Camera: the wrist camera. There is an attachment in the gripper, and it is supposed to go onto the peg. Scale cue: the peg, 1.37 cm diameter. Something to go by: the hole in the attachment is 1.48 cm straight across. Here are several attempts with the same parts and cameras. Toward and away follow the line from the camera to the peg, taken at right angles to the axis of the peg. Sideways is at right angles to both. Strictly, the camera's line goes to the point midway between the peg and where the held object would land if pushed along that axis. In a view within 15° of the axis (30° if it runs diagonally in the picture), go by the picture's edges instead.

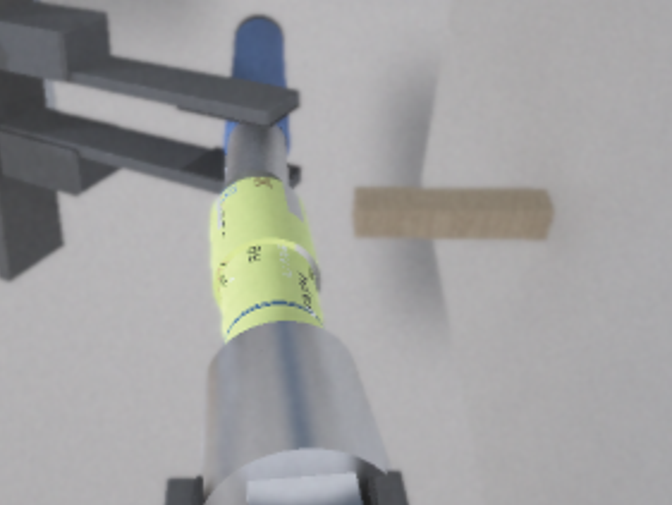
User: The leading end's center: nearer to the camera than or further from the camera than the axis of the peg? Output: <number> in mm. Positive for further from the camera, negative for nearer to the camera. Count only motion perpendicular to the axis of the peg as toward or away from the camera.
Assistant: -0.1

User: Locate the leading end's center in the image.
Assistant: (257, 218)

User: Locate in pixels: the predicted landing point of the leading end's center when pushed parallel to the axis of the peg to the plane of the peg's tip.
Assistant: (258, 199)

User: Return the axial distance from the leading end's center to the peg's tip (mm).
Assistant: 7.8 mm

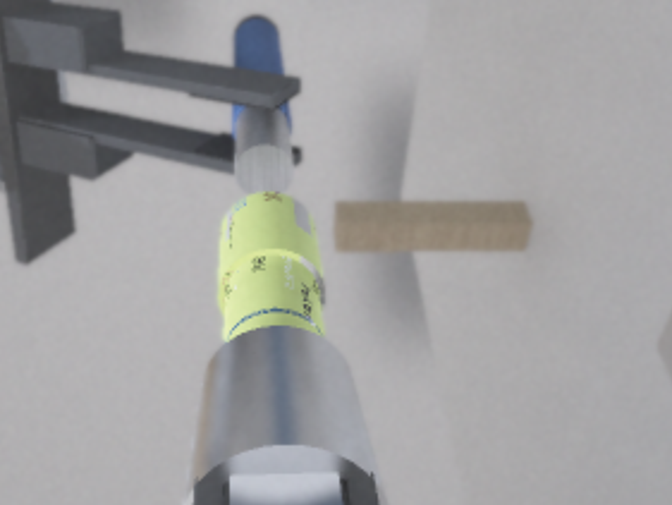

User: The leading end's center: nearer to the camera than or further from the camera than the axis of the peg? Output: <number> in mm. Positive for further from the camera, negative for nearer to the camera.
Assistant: 0.0

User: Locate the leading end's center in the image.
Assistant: (268, 233)

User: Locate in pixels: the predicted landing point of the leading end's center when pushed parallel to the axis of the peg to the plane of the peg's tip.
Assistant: (264, 172)

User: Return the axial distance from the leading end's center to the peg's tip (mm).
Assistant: 27.8 mm

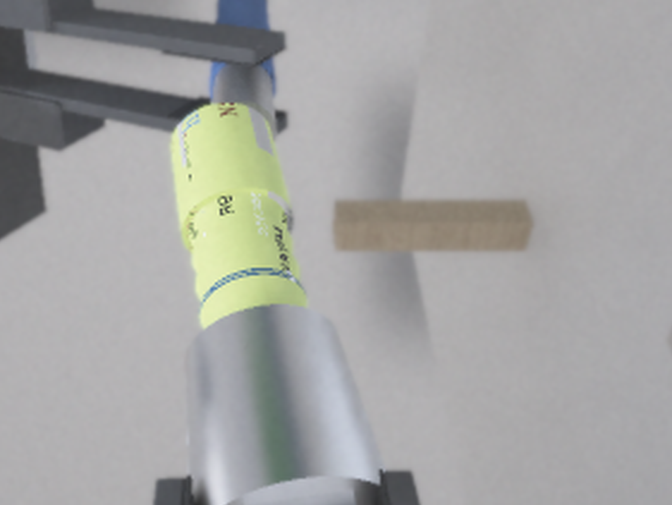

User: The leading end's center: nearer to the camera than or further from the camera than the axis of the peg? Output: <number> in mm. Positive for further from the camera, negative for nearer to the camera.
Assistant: -4.4

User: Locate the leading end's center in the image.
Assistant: (221, 141)

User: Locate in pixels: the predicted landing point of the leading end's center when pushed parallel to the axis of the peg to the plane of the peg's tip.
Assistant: (222, 112)

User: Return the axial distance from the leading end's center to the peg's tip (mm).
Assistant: 14.5 mm

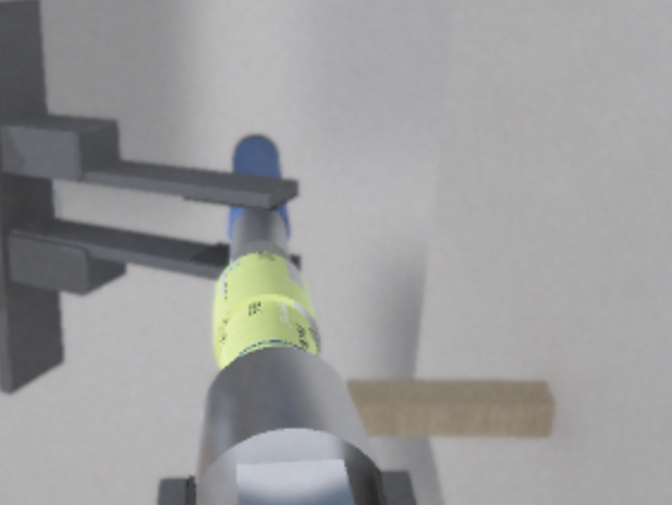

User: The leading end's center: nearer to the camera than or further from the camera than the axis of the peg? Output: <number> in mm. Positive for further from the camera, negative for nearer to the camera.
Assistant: -0.1

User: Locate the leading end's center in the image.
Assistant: (261, 297)

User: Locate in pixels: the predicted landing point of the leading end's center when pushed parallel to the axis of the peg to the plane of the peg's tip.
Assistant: (260, 270)

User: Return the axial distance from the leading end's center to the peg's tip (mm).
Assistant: 14.8 mm

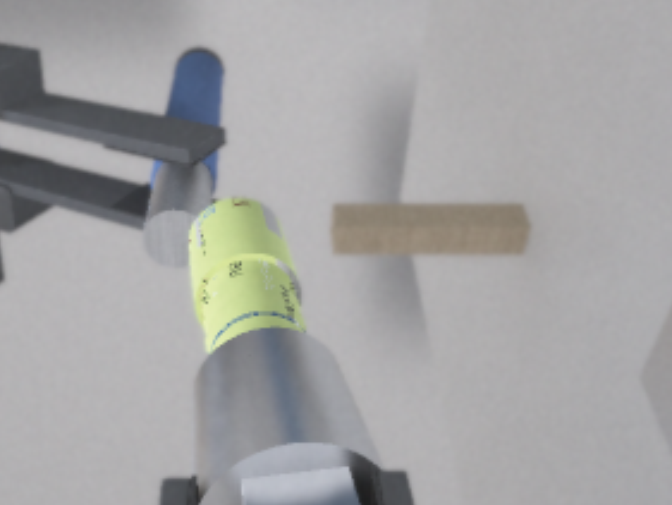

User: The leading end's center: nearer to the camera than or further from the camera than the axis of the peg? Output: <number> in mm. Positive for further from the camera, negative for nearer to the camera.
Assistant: -5.0

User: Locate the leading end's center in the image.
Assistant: (235, 239)

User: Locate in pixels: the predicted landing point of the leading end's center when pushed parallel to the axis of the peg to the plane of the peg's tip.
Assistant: (236, 222)

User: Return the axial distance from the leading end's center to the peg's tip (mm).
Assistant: 6.9 mm

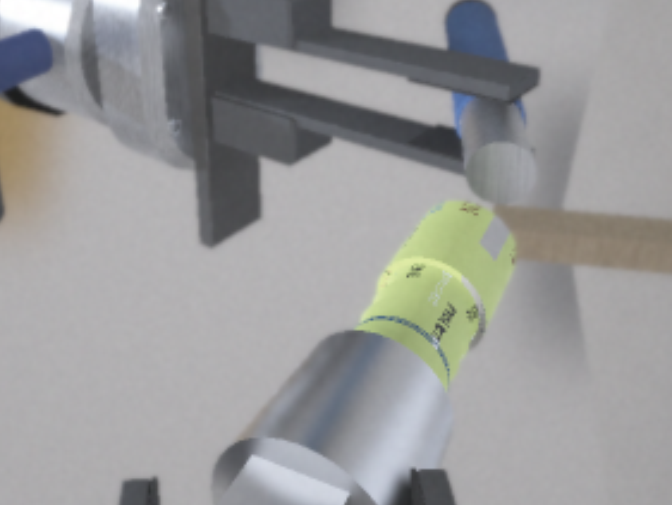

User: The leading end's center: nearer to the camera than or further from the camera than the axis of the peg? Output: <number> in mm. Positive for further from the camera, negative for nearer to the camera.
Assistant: +6.8

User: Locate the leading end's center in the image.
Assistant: (466, 245)

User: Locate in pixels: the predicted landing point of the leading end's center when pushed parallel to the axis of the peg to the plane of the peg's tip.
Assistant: (462, 208)

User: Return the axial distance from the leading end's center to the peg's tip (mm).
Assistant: 14.3 mm

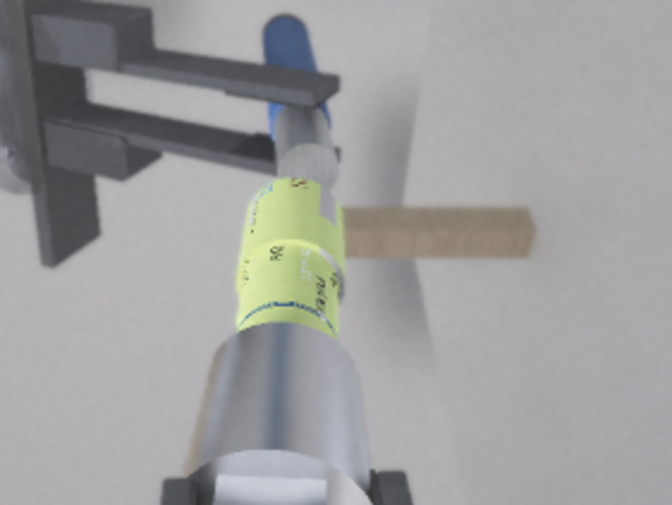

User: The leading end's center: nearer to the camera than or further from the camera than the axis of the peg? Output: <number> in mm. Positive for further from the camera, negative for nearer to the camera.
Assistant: -1.2

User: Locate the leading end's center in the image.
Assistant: (294, 219)

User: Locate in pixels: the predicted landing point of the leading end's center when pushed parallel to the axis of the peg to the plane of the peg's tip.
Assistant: (288, 169)

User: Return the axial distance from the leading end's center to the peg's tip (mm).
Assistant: 22.7 mm

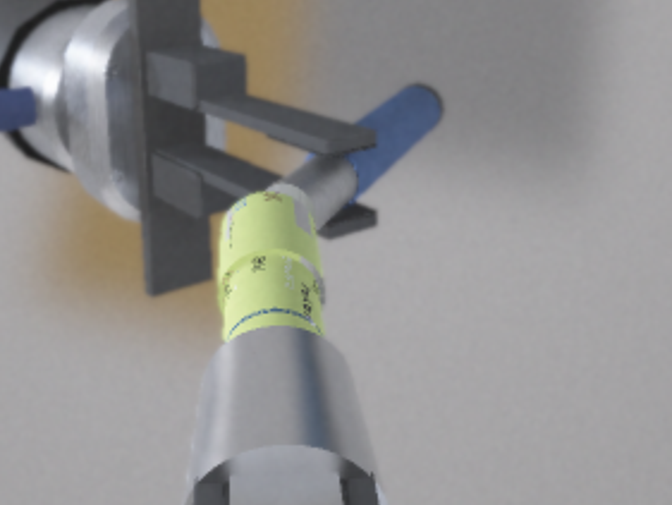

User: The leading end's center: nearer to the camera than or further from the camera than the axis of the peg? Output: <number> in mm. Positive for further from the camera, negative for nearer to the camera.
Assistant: -2.4

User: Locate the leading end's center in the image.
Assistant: (268, 233)

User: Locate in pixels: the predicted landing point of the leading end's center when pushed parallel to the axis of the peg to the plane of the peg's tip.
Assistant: (296, 210)

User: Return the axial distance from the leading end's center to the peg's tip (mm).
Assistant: 14.3 mm
